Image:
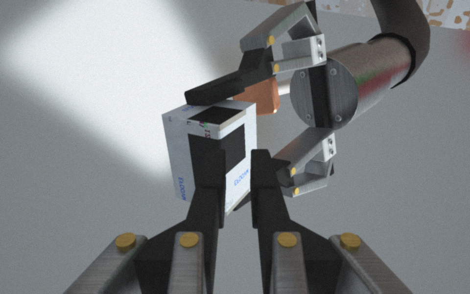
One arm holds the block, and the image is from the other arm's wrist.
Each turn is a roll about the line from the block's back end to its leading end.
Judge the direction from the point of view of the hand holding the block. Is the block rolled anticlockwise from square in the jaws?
Yes
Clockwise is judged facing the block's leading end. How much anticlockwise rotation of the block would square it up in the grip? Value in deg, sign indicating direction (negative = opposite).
11.2
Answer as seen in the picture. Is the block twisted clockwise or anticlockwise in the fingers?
Clockwise
